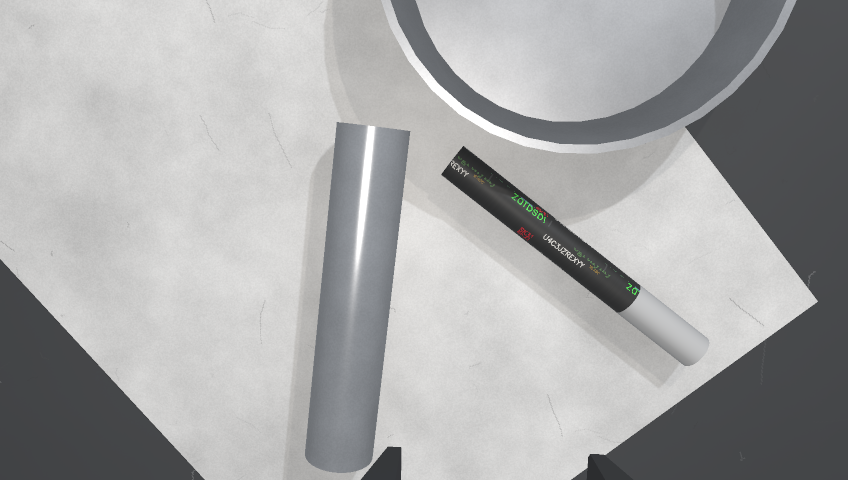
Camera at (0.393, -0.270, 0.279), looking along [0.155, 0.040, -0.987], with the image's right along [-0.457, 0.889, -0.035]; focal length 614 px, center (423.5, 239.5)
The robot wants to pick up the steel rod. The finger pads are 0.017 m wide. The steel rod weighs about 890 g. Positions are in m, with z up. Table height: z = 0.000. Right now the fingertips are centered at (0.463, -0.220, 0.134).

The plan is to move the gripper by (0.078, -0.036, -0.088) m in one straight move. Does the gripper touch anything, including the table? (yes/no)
no

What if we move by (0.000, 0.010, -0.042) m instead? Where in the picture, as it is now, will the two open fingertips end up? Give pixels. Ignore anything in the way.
(438, 419) and (584, 424)

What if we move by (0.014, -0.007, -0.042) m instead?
(371, 431) and (516, 436)
